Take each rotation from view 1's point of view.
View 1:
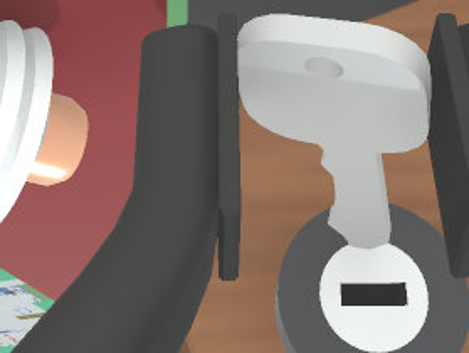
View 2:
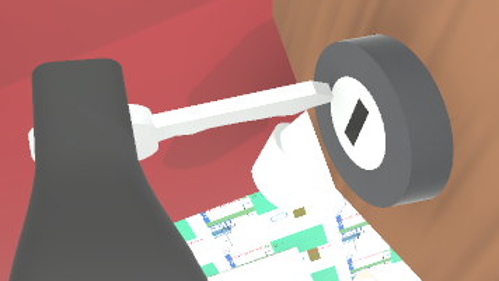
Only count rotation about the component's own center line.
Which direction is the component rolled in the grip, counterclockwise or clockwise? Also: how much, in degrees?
clockwise, 15°
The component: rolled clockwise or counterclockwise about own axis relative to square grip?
clockwise
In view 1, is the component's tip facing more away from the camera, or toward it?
away
